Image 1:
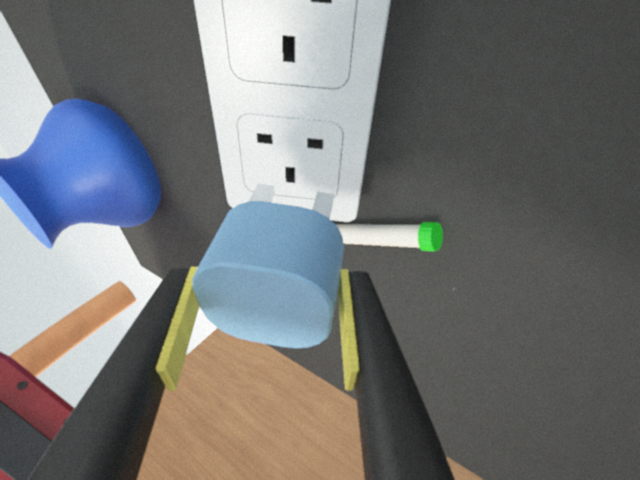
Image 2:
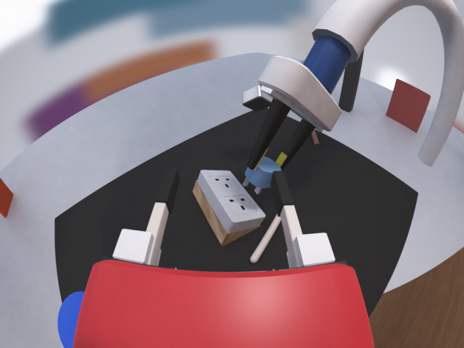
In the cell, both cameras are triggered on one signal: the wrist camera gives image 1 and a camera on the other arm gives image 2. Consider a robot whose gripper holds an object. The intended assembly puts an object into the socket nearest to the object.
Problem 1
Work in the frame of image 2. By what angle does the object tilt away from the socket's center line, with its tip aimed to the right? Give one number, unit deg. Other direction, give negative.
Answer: 0.7
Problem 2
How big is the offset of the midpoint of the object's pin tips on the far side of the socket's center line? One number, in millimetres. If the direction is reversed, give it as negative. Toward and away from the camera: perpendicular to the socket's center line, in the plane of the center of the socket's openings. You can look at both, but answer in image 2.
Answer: 4.5
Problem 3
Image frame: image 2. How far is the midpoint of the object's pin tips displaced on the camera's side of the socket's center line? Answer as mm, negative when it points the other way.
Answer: -4.5
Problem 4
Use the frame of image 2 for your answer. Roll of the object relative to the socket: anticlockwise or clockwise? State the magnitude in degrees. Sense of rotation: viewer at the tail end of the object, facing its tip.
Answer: 0.0°
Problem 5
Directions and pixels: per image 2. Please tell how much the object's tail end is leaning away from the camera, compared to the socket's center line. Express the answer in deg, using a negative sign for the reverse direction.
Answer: -3.3
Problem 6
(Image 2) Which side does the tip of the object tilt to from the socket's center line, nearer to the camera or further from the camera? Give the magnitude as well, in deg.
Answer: Further, 3.3°
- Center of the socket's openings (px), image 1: [290, 160]
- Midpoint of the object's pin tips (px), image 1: [296, 211]
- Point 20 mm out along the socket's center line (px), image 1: [281, 185]
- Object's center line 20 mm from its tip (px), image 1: [283, 248]
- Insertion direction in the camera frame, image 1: [0.11, -0.68, 0.73]
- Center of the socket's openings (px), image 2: [240, 204]
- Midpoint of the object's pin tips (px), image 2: [253, 189]
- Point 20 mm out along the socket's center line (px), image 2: [245, 194]
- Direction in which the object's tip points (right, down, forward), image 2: [-0.33, 0.79, 0.51]
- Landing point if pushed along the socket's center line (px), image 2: [245, 205]
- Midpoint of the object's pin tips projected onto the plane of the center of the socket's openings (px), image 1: [307, 167]
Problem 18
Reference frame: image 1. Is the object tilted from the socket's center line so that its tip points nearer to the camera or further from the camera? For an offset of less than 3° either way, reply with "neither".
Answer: neither
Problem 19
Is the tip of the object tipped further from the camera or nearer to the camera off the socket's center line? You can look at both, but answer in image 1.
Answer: Nearer
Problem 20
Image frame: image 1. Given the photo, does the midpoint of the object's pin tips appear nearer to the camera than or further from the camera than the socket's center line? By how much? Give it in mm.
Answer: Further, 0.6 mm
